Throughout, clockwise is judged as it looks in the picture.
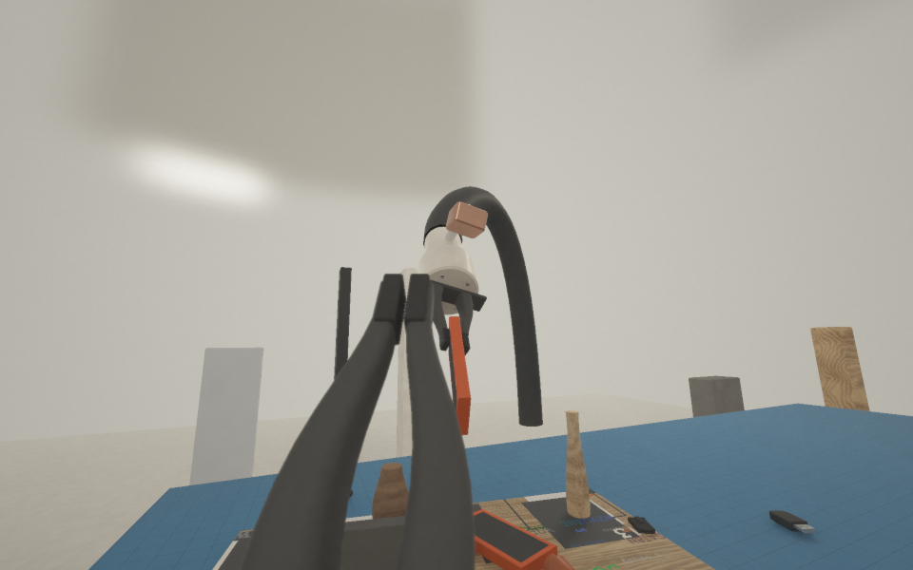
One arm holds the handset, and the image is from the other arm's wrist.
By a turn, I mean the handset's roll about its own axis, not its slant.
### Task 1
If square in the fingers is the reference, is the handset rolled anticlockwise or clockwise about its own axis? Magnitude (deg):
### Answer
Anticlockwise, 21°
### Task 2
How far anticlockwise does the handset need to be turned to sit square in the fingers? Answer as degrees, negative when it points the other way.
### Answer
-21
